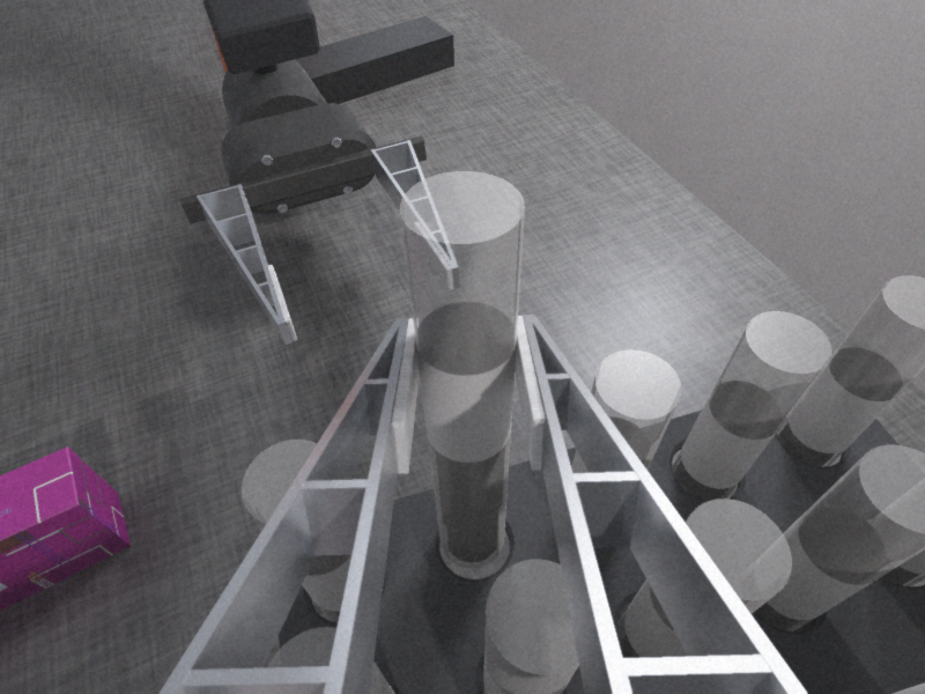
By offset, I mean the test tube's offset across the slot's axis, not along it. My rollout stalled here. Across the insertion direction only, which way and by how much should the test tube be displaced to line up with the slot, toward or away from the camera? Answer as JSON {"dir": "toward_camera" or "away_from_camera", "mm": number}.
{"dir": "toward_camera", "mm": 0.8}
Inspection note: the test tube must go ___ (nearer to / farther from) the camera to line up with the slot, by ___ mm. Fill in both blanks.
Nearer to, 0.8 mm
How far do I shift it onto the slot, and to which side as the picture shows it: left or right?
0.7 mm to the right
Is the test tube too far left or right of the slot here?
left
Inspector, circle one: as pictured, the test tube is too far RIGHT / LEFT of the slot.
Left
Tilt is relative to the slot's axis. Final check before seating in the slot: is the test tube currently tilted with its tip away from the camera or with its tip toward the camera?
It is tilted with its tip 3° toward the camera.
